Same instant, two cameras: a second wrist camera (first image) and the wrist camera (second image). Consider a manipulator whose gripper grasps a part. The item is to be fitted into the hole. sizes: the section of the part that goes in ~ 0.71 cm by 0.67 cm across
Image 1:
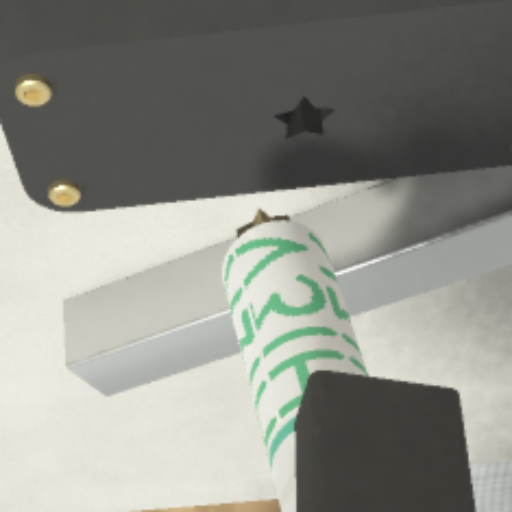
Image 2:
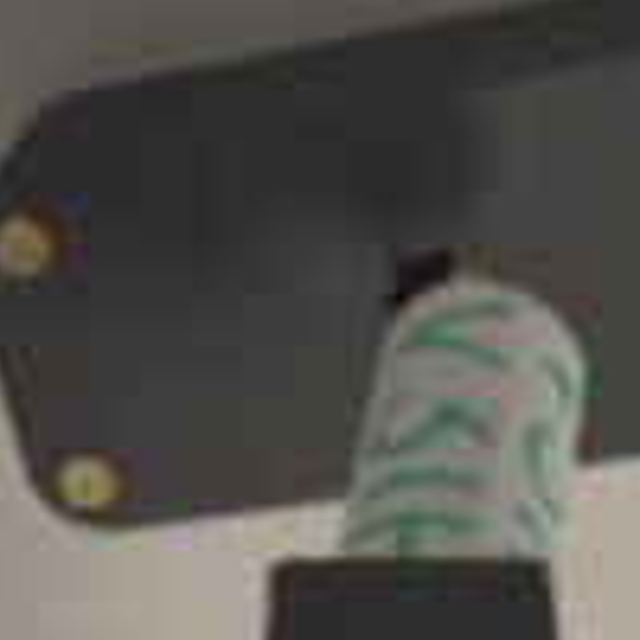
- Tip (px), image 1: (263, 228)
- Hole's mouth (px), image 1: (304, 119)
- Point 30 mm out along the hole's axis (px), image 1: (331, 316)
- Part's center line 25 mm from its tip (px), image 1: (304, 365)
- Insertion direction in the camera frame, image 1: [-0.09, -0.93, 0.37]
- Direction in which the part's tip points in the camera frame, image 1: [-0.18, -0.79, 0.59]
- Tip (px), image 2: (497, 302)
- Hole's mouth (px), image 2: (426, 288)
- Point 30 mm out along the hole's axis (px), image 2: (389, 460)
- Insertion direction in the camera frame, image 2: [0.17, -0.57, 0.80]
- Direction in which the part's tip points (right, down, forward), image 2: [0.21, -0.77, 0.61]
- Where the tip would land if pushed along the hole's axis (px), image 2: (507, 231)
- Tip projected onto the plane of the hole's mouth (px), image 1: (253, 141)
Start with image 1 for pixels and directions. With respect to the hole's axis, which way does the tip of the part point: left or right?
Left
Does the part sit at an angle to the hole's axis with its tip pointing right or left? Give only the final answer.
Left
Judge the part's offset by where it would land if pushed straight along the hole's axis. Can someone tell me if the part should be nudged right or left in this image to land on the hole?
It should be nudged right.
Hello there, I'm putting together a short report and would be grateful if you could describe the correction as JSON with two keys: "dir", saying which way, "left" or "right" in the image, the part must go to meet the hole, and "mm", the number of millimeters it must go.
{"dir": "right", "mm": 7.1}
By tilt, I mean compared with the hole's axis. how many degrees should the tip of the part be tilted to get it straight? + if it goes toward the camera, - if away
+14°
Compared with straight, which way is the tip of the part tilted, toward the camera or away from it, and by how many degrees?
Away from the camera, 14°
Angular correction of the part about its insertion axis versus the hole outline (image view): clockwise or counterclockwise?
clockwise
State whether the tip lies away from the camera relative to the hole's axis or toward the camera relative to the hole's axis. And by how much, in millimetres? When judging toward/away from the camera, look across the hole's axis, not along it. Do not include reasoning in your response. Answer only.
Away, 3.0 mm
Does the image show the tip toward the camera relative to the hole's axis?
No
